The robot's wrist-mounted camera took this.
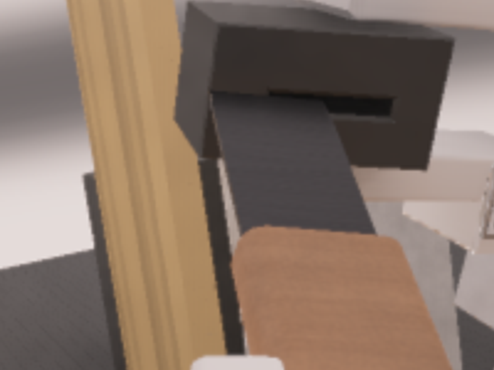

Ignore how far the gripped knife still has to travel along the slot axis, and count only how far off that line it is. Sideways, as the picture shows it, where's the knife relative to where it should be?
Too far left

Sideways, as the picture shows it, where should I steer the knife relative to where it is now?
Further right

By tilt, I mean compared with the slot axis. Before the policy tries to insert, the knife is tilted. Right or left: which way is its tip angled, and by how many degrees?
Right, 2 degrees

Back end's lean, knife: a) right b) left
b

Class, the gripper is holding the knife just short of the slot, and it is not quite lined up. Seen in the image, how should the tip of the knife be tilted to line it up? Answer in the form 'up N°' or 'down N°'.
down 20°

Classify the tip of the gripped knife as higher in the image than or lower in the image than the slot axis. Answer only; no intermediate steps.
Higher

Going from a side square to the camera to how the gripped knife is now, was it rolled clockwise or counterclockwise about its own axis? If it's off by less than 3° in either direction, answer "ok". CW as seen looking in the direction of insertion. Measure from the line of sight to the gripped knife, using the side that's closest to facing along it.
Clockwise

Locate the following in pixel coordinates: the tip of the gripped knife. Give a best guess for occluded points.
[266, 96]

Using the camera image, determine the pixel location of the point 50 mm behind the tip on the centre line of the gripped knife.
[327, 293]

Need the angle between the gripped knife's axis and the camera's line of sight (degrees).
34°

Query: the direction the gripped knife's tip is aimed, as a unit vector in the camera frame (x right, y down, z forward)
[0.00, -0.65, 0.76]

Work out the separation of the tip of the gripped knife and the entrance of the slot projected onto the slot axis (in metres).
0.0051 m

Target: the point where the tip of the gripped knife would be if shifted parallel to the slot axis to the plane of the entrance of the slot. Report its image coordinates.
[259, 90]
